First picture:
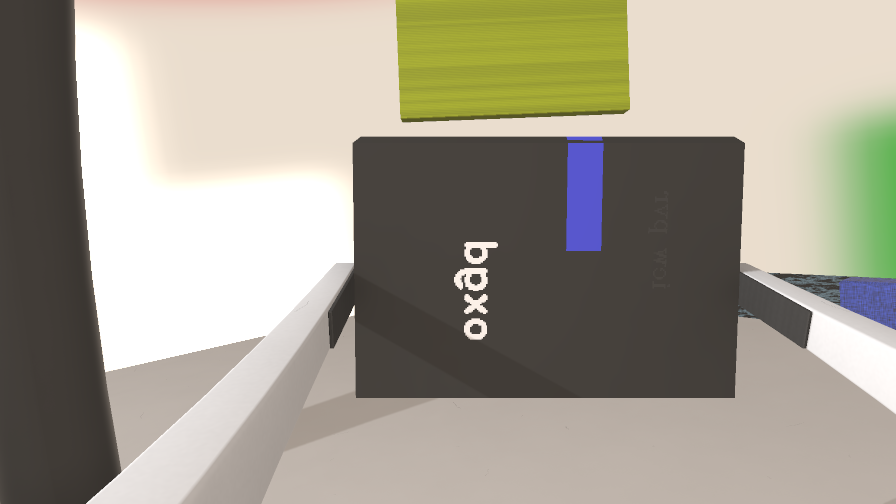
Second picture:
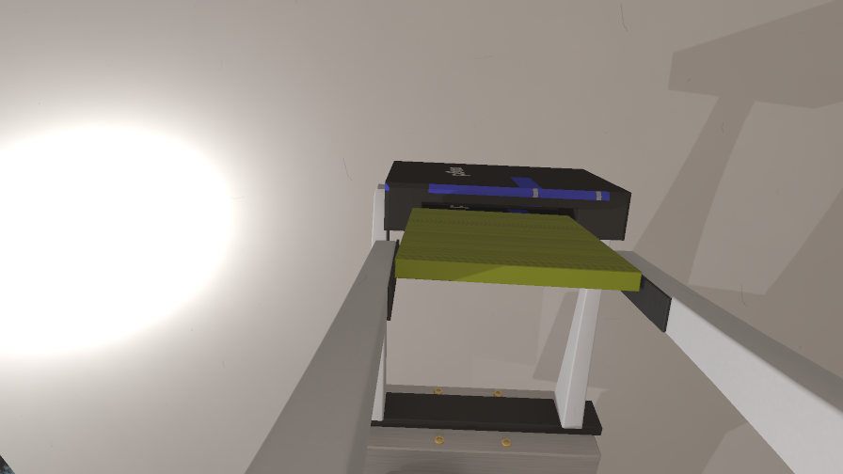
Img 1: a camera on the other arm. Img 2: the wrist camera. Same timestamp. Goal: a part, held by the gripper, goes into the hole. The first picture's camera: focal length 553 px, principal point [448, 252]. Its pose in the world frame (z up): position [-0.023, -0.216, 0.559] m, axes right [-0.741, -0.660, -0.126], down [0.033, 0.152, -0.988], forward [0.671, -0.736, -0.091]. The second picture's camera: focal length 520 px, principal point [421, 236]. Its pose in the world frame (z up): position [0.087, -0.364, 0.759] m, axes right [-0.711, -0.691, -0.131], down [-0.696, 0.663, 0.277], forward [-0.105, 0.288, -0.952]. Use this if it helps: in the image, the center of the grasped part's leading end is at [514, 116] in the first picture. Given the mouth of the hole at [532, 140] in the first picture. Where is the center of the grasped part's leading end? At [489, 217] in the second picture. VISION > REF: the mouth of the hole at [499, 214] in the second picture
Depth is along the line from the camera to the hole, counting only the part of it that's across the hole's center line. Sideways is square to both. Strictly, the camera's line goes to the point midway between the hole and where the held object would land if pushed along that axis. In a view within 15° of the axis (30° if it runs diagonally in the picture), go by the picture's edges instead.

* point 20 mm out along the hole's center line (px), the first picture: [533, 56]
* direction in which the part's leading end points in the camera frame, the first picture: [0.04, 1.00, 0.03]
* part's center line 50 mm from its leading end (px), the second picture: [506, 252]
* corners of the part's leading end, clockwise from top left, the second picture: [412, 207], [568, 215], [566, 228], [412, 220]
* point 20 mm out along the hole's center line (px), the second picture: [508, 228]
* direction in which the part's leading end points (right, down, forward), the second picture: [0.04, -0.22, 0.97]
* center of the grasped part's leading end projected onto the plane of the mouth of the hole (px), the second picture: [487, 214]
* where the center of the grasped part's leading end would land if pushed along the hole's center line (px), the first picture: [513, 140]
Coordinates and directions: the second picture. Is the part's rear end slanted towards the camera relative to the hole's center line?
yes
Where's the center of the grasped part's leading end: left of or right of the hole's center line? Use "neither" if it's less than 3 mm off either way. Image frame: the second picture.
left
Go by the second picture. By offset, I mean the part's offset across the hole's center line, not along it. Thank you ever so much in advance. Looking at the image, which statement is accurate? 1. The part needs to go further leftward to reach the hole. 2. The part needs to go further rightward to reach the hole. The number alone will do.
2
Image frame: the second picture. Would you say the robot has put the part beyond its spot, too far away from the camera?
No
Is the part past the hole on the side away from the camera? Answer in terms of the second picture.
No
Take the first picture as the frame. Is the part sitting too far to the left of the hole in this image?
Yes
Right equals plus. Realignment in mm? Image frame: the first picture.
4.5 mm
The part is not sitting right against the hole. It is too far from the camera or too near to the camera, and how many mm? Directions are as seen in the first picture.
Too near to the camera, by 0.6 mm.
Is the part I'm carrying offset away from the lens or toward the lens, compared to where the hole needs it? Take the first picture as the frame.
It's offset toward the lens.
